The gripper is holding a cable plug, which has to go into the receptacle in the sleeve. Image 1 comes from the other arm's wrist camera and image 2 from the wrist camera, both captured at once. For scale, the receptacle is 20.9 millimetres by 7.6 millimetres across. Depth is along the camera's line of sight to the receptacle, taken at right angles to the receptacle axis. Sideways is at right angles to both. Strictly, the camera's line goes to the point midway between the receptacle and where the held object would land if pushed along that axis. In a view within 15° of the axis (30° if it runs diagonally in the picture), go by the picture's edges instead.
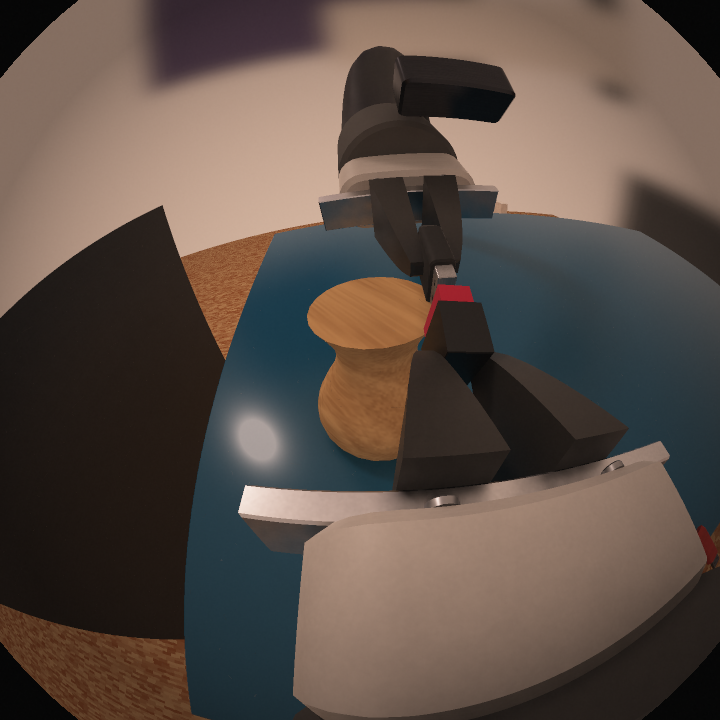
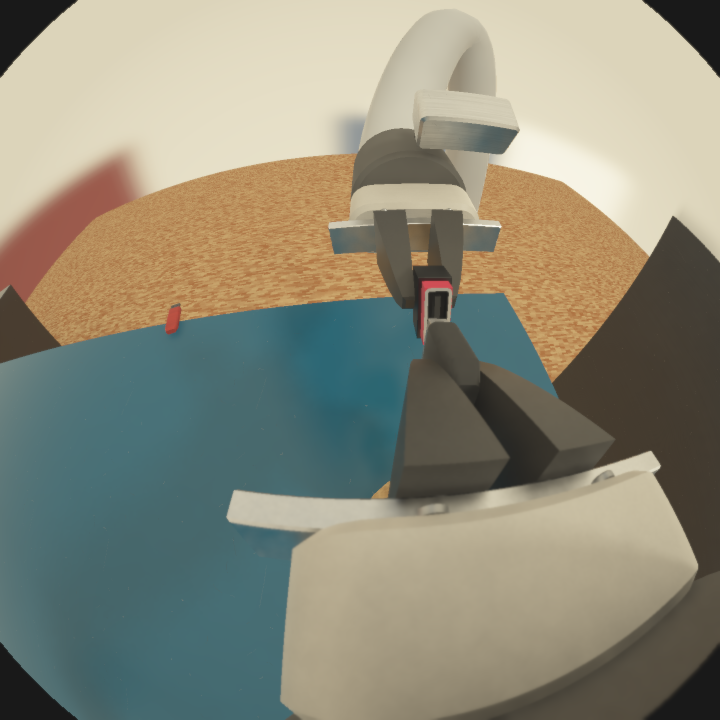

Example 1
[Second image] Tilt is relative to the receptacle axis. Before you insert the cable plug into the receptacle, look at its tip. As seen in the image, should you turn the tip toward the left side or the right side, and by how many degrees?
The right side, 4 degrees

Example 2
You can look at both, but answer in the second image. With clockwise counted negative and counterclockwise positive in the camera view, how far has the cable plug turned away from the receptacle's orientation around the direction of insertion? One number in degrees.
-6°

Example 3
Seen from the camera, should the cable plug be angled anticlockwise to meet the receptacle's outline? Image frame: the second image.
Yes

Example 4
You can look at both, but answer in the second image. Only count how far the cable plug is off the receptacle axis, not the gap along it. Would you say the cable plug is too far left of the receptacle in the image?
Yes

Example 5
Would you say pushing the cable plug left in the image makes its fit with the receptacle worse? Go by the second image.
Yes

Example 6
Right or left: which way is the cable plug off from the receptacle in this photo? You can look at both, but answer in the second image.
It's off to the left.

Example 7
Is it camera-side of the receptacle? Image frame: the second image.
No.

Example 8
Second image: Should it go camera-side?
Yes.
